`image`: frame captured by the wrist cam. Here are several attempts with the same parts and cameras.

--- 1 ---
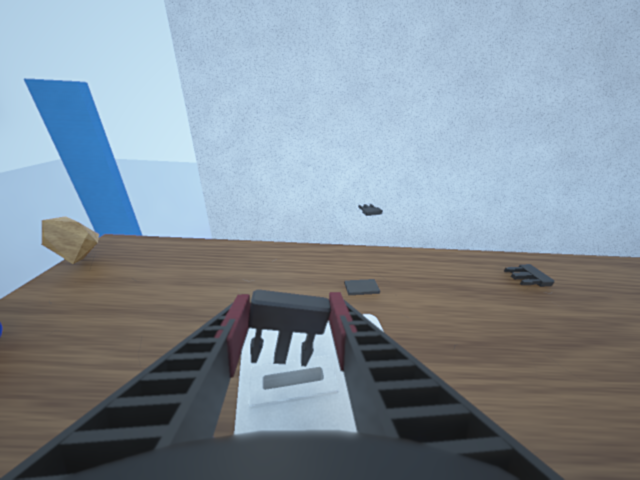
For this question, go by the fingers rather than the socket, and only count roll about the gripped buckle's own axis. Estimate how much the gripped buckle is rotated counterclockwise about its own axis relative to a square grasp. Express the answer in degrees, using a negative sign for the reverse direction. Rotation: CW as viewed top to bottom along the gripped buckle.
0

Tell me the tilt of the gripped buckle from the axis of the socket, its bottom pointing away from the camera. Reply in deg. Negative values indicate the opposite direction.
-4
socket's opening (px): (293, 377)

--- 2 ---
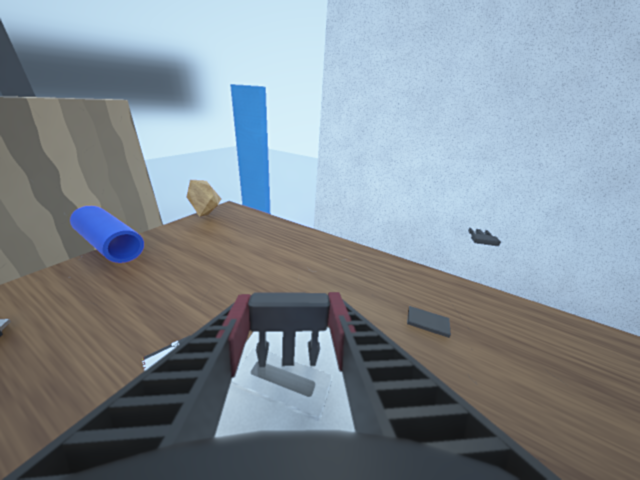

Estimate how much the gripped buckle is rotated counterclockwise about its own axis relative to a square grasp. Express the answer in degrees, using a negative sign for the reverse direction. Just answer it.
0

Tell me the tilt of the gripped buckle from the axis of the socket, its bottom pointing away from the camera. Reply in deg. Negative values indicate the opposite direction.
-8
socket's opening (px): (282, 377)
